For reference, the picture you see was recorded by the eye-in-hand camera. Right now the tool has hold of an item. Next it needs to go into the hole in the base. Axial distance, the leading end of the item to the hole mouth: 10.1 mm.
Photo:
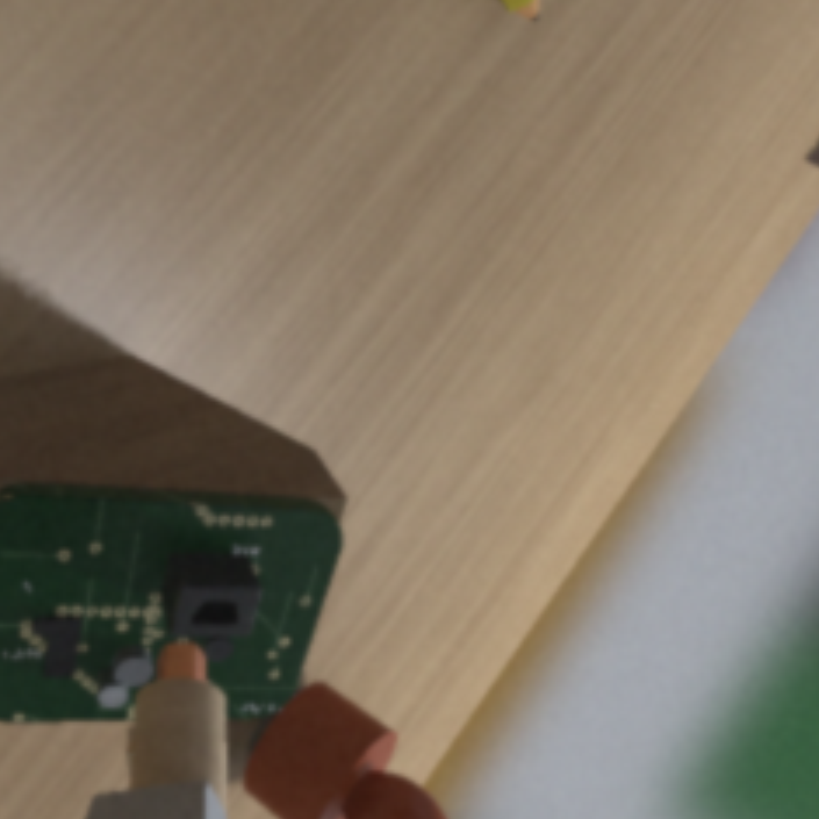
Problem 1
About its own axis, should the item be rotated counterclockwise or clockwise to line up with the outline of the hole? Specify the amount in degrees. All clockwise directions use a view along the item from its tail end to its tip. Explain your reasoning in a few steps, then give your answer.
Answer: Across its tip, its midline runs from (160, 650) to (202, 649)
Matched to the hole, that would run from (160, 647) to (202, 653)
So it's rolled about 14° counterclockwise
Final answer: Clockwise, 14 deg

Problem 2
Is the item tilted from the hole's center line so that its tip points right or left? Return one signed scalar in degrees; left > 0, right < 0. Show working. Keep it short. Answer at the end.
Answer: Tip at (181, 650)
10 mm back along its center line: (179, 724)
If it were straight, that would be at (197, 712)
The difference has a component of 21.6 px left
At about 9.21 px/mm, that's 21.6 / 9.21 = 2.3 mm
Its tail end leans asin(2.3 / 10) = 13° that way, so its tip points right
Final answer: -13

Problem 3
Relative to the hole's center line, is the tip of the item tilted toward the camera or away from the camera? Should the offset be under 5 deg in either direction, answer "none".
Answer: Toward

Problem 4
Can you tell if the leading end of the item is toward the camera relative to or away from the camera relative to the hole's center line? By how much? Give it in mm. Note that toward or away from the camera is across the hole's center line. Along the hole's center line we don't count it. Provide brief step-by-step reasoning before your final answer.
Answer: Tip at (181, 650), hole at (216, 613)
Gap along the axis ≈ 10.1 mm
Pushed straight in, it lands at (167, 597)
Its miss has a component of 29.5 px toward the camera
Scale that way ≈ 5.82 px/mm
Offset = 29.5 / 5.82 = 5.1 mm
Final answer: Toward, 5.1 mm

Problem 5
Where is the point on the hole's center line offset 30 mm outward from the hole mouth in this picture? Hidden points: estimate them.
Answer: (279, 800)

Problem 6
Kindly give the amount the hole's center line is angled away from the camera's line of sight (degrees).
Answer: 42 deg
